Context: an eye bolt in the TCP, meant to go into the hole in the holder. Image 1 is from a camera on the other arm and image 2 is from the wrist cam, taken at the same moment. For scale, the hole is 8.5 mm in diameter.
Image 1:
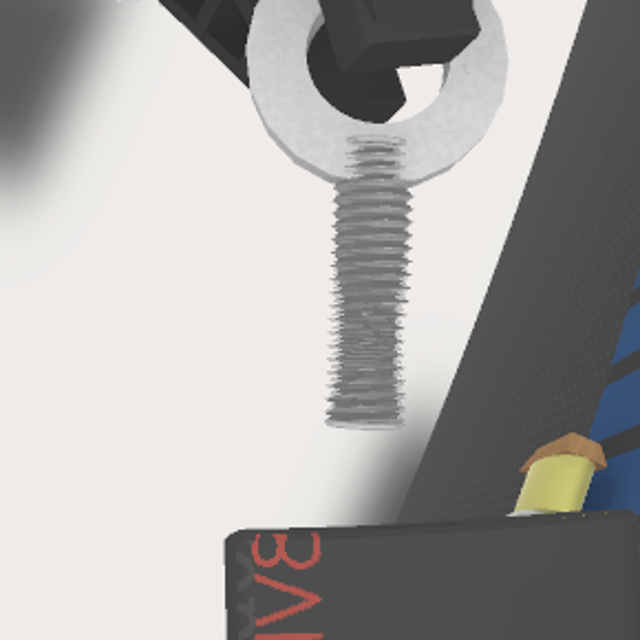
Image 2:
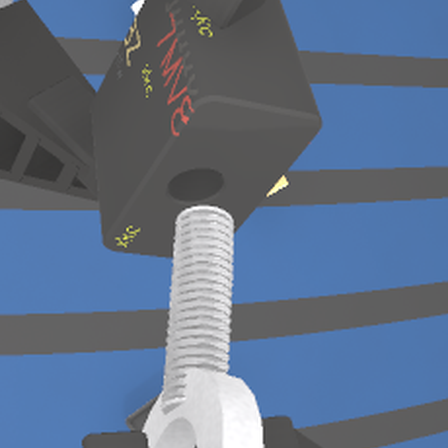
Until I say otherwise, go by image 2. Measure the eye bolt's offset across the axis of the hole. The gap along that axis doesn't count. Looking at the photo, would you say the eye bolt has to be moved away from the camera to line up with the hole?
Yes

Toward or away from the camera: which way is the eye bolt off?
Toward the camera

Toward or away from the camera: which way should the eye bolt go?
Away from the camera

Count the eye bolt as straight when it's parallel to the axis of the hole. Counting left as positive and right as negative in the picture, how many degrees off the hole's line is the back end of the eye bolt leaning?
11°
